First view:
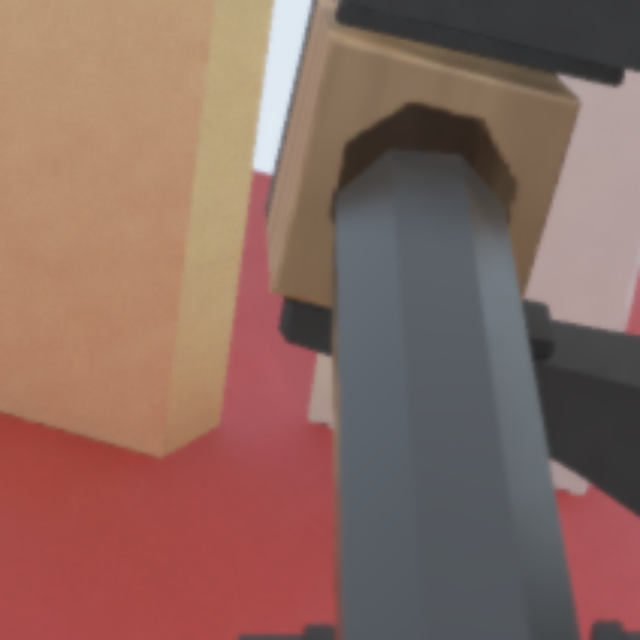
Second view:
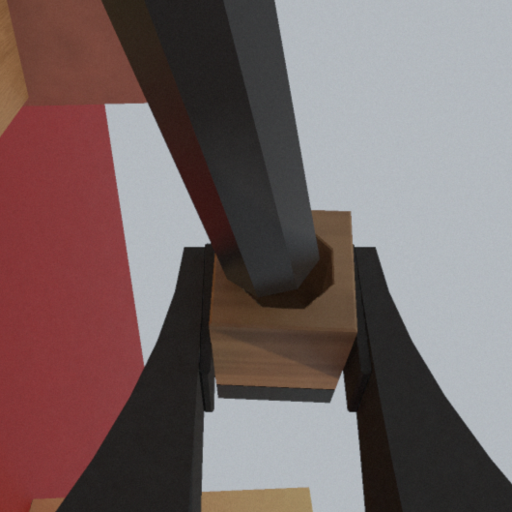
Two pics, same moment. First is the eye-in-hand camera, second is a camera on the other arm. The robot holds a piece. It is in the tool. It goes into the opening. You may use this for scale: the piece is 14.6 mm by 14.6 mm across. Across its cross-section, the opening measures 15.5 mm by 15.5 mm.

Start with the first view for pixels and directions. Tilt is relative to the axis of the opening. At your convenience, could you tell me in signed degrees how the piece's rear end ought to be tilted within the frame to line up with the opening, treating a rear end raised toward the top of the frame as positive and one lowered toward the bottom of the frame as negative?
+11°

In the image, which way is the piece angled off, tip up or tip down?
Tip up

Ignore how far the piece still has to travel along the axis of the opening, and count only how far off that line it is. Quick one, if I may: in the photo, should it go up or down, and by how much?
Up, 2.0 mm

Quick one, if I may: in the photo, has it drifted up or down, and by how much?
Down, 2.0 mm

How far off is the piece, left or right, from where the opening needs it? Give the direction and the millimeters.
0.8 mm left

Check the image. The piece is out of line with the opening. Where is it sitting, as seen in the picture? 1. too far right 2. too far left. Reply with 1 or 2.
2

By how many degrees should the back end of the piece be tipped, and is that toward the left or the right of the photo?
3°, toward the right.
